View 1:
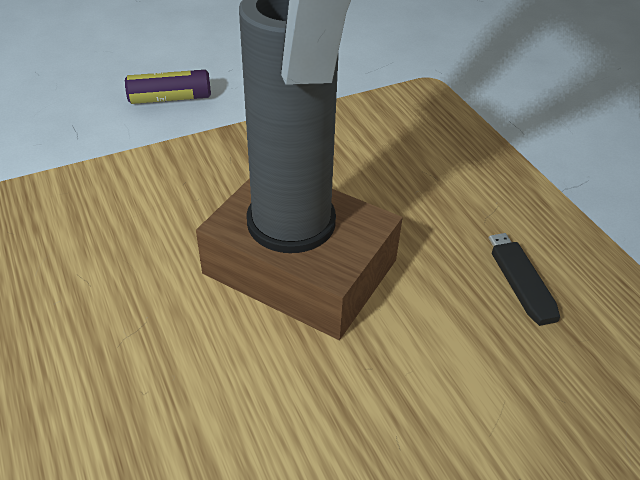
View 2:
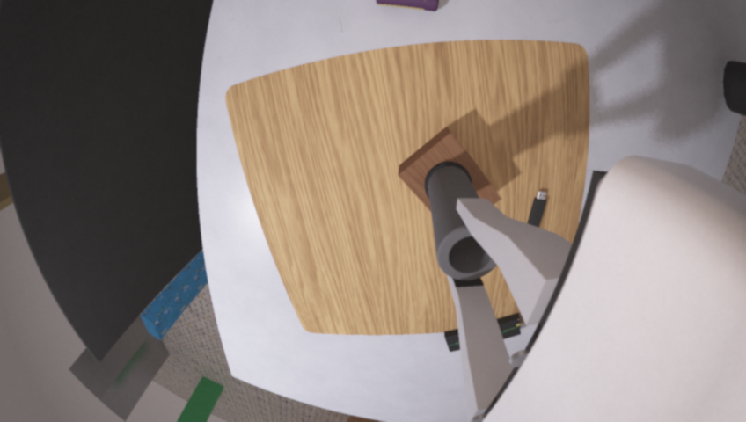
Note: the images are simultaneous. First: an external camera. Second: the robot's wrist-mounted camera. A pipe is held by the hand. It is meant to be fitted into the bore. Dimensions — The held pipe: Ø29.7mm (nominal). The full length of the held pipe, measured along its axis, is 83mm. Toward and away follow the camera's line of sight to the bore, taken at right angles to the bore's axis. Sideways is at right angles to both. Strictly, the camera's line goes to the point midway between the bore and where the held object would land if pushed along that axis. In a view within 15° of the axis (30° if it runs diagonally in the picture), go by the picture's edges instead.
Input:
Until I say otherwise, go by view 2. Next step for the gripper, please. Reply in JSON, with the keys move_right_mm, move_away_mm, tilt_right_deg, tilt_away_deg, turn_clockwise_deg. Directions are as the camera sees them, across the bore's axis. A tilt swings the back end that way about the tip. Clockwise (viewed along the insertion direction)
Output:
{"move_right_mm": -0.1, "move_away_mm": 0.0, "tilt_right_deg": 0, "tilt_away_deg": 0, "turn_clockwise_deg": 0}
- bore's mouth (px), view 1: (291, 213)
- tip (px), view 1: (291, 213)
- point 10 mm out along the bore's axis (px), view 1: (291, 193)
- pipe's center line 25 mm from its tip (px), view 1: (291, 160)
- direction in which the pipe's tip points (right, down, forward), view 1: [-0.02, 0.71, 0.71]
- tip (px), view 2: (448, 186)
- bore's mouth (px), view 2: (448, 186)
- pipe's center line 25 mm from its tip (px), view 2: (453, 201)
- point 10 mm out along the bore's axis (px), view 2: (450, 191)
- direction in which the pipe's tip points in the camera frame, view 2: [0.12, -0.41, 0.90]
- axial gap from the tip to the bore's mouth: 0.2 mm
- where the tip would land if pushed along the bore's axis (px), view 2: (448, 186)
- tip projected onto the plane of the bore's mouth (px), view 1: (291, 213)

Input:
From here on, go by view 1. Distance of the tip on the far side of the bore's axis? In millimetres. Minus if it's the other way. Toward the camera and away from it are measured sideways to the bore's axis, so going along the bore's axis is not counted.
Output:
0.0

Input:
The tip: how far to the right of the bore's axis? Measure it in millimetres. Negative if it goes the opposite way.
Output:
0.1
